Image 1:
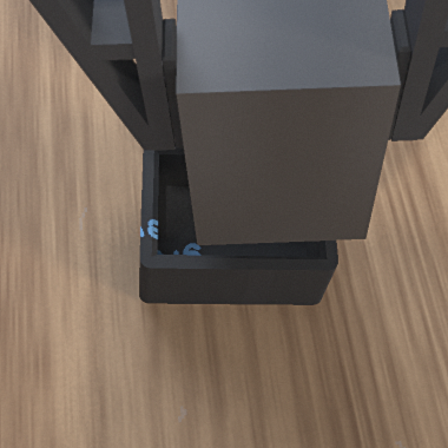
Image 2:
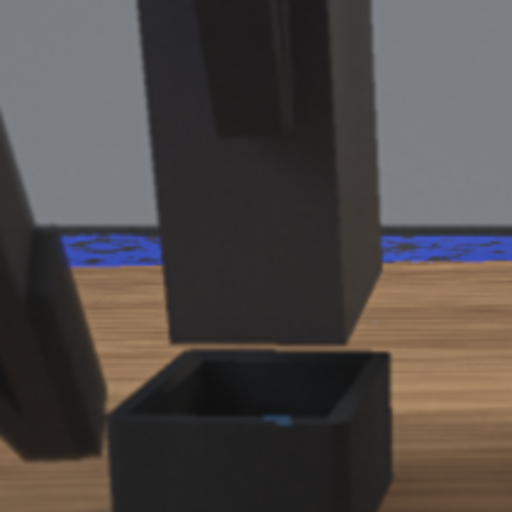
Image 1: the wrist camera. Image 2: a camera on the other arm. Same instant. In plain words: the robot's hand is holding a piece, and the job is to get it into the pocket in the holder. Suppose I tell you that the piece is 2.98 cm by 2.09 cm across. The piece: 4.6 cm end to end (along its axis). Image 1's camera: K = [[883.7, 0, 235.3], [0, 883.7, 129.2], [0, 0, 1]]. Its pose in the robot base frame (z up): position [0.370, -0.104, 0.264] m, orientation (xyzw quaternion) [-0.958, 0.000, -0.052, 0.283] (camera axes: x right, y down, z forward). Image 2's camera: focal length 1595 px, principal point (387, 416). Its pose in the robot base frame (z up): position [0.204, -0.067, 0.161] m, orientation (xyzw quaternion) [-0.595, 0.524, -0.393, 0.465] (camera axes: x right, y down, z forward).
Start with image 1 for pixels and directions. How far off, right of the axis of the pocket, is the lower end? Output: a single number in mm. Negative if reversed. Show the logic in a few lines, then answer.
Lower end at (278, 190), pocket at (238, 201)
Gap along the axis ≈ 8.3 mm
Pushed straight in, it lands at (272, 211)
Its miss has a component of 35.5 px right
Scale that way ≈ 5.23 px/mm
Offset = 35.5 / 5.23 = 6.8 mm
Final answer: 6.8
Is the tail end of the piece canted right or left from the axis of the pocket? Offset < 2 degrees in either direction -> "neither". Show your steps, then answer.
Lower end at (278, 190)
30 mm back along its center line: (281, 96)
If it were straight, that would be at (305, 96)
The difference has a component of 23.3 px left
At about 6.47 px/mm, that's 23.3 / 6.47 = 3.6 mm
Its tail end leans asin(3.6 / 30) = 7° that way, so its lower end points right
Final answer: left
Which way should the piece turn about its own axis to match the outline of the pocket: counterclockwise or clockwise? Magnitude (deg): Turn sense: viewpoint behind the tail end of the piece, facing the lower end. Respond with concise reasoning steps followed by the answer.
Across its lower end, its midline runs from (197, 193) to (359, 187)
Matched to the pocket, that would run from (197, 193) to (359, 187)
So it's rolled about 0°
Final answer: 0 degrees
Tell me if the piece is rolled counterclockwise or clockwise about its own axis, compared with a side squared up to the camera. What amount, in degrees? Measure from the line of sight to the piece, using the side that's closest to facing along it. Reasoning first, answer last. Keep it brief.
Across its lower end, its midline runs from (197, 193) to (359, 187)
Square to the camera, that would run from (197, 187) to (360, 193)
So it's rolled about 5° counterclockwise
Final answer: counterclockwise, 5 degrees
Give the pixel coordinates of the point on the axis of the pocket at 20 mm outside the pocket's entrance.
(249, 146)
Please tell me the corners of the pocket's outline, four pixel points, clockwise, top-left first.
(159, 151), (312, 155), (321, 254), (157, 252)
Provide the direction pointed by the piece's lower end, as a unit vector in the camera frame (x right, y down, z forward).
[0.02, 0.55, 0.84]
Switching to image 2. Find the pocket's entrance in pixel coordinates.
(258, 382)
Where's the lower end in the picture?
(282, 305)
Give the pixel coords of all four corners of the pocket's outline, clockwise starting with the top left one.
(136, 412), (203, 353), (365, 355), (323, 416)
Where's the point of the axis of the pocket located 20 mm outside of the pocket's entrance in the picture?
(251, 218)
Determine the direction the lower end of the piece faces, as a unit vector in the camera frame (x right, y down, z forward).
[0.04, 0.93, 0.37]
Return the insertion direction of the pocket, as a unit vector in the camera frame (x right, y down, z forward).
[0.02, 0.97, 0.26]
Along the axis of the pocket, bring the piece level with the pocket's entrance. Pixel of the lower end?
(285, 370)
